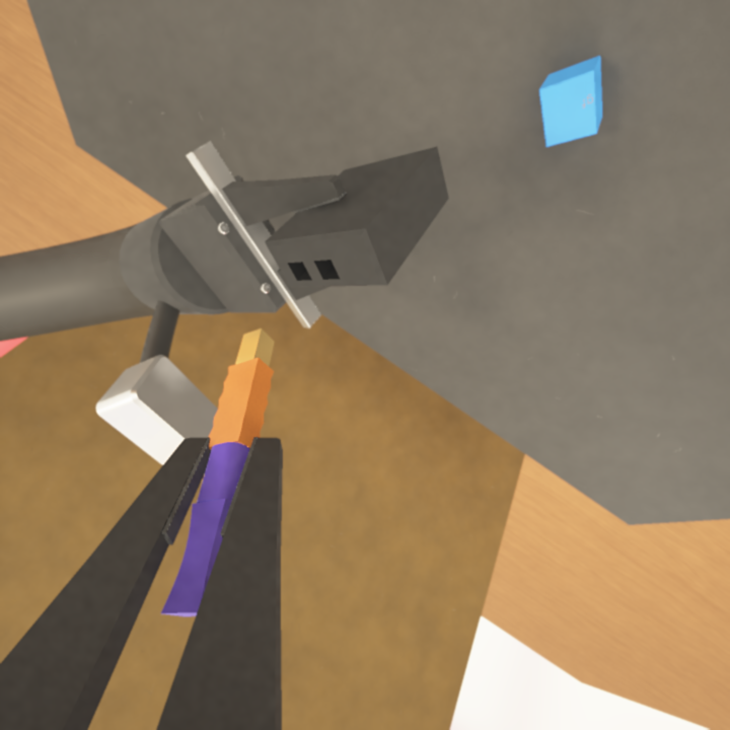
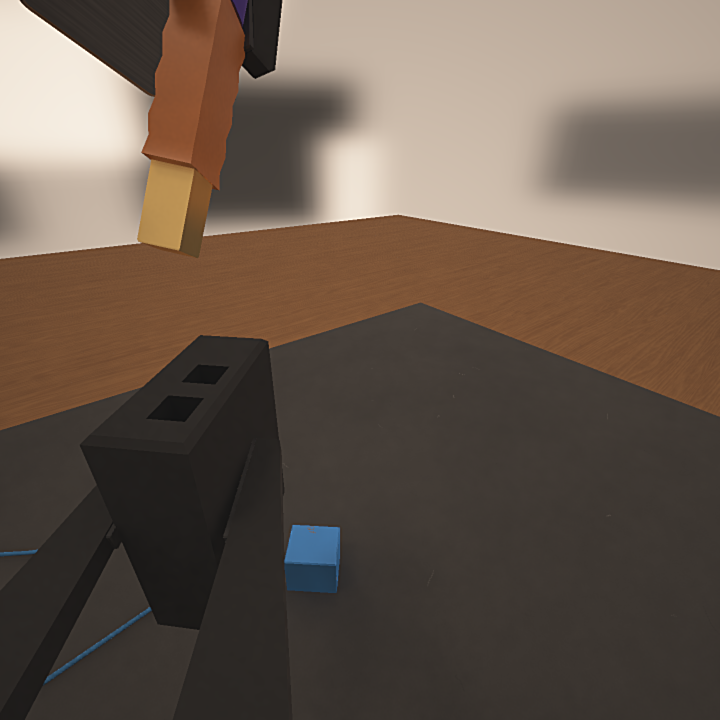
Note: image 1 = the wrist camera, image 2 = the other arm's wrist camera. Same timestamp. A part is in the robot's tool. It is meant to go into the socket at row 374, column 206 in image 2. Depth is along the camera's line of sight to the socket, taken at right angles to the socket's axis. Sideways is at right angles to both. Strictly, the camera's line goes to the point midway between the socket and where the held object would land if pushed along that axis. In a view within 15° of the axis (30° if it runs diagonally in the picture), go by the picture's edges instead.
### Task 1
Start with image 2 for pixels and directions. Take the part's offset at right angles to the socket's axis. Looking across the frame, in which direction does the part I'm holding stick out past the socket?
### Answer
To the left.
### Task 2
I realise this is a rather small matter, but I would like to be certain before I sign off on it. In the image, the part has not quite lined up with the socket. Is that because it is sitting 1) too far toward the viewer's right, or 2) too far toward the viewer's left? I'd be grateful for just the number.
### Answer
2
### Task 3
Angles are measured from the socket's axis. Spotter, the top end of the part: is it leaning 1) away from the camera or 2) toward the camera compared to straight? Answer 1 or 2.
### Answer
1
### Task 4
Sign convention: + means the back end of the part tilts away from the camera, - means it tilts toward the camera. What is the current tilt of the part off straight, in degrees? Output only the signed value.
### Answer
+17
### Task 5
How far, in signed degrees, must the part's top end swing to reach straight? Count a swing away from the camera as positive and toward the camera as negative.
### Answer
-17°
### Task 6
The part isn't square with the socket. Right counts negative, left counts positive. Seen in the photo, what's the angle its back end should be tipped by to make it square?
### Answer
21°
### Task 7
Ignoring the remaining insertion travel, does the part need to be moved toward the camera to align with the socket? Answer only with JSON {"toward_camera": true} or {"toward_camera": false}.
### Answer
{"toward_camera": false}
